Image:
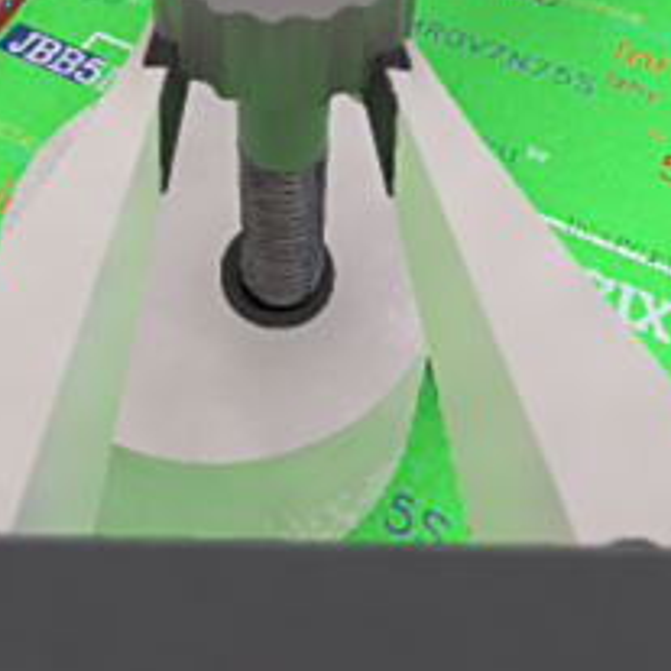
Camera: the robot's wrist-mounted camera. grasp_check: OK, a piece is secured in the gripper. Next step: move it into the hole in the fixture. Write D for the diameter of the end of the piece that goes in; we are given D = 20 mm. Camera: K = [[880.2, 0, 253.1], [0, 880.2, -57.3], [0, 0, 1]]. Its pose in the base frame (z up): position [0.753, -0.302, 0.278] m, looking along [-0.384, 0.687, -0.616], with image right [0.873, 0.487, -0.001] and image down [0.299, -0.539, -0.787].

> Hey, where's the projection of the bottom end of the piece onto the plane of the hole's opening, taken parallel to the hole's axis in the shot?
(282, 278)
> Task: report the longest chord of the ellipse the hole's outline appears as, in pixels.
83 px
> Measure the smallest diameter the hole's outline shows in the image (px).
75 px
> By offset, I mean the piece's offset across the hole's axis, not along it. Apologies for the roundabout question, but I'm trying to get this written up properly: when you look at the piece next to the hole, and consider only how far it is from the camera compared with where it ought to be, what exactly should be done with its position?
Move it farther from the camera
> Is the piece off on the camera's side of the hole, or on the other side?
the camera's side
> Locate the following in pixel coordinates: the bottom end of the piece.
(282, 269)
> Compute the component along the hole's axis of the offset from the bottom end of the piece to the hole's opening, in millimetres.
4 mm
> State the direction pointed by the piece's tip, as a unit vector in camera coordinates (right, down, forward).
[0.02, 0.79, 0.61]
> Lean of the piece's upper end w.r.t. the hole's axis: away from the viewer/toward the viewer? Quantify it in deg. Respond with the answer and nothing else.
Away, 0.1°
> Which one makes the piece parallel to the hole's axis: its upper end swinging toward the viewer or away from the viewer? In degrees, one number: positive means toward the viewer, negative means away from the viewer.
0.1
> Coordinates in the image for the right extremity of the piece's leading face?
(319, 270)
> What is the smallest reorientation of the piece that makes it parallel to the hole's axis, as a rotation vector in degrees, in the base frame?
[0, 1, 0]
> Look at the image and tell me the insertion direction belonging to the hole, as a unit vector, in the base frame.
[0.00, 0.00, -1.00]
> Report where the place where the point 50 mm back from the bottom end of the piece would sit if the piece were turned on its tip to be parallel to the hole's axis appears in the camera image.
(286, 137)
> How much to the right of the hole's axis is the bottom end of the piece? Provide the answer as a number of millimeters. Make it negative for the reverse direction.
1
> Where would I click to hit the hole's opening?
(277, 269)
